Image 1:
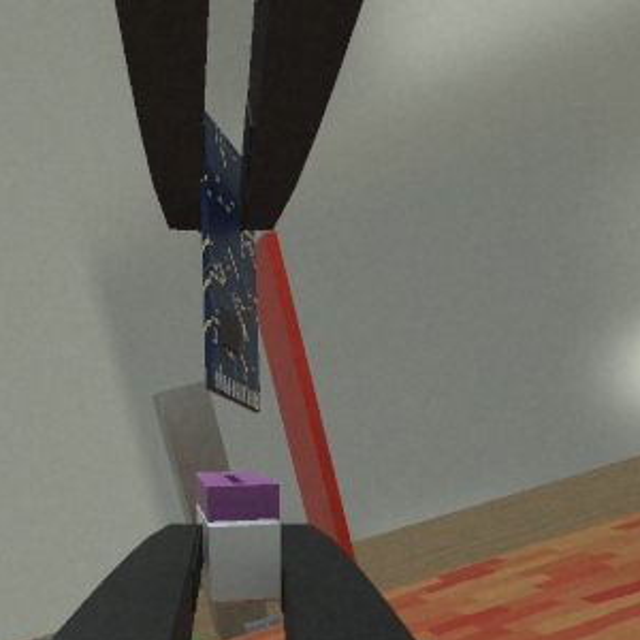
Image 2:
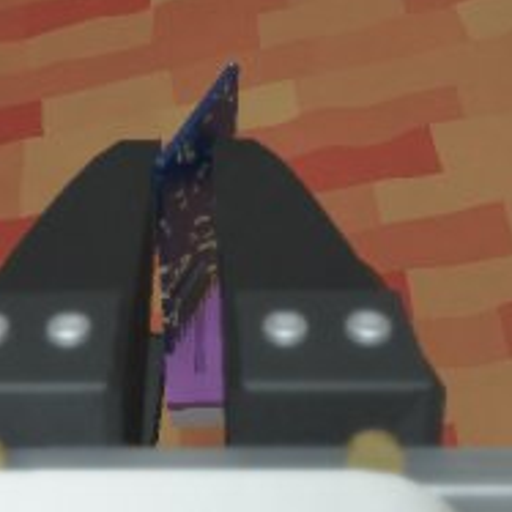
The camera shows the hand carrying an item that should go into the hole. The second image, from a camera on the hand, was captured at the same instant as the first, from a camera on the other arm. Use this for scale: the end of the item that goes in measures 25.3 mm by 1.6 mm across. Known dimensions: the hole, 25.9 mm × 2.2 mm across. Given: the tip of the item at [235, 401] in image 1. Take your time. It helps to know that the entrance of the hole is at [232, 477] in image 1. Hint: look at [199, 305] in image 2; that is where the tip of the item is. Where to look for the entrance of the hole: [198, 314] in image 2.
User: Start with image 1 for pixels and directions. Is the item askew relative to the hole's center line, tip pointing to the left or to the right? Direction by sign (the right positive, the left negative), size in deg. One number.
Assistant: -0.2

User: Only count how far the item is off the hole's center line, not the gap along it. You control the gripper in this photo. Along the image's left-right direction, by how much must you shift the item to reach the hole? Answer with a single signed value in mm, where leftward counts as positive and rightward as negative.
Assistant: +1.1 mm

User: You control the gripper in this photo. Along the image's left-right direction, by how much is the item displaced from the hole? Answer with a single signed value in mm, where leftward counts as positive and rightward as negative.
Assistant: -1.1 mm

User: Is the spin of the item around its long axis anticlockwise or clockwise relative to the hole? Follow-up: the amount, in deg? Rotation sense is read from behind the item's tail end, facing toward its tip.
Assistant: Clockwise, 29.8°

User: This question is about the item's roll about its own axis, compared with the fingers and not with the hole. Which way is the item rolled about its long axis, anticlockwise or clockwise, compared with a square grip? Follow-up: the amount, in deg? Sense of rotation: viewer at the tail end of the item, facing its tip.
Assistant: Clockwise, 29.4°

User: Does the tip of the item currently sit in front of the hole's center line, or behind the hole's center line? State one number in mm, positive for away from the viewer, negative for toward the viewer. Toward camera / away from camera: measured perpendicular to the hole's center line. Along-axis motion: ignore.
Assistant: -3.7

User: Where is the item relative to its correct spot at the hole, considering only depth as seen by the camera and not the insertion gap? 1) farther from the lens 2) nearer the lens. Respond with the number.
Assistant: 2

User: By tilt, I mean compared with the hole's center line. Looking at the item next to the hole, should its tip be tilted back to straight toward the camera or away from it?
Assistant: Its tip should be tilted back away from the camera.
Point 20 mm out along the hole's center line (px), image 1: [229, 386]
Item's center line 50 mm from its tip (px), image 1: [228, 177]
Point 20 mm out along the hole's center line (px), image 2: [195, 282]
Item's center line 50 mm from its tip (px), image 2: [198, 145]
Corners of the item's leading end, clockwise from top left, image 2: [225, 258], [232, 261], [172, 356], [165, 352]
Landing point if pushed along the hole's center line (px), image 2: [202, 331]
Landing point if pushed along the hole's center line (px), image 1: [237, 479]

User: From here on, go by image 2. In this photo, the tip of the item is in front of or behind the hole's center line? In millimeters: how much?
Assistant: In front, 3.9 mm

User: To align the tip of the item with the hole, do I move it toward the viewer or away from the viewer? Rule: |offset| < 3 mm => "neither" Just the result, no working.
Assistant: Away
